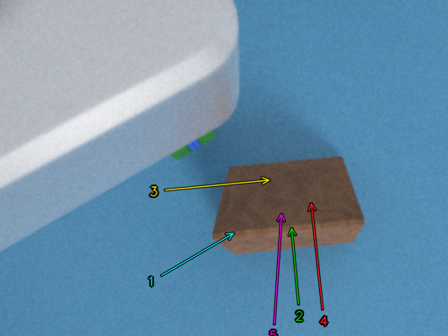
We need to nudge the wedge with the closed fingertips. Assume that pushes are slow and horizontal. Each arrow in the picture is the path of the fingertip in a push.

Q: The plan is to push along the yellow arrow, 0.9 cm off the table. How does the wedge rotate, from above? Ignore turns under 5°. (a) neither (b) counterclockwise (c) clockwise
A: c
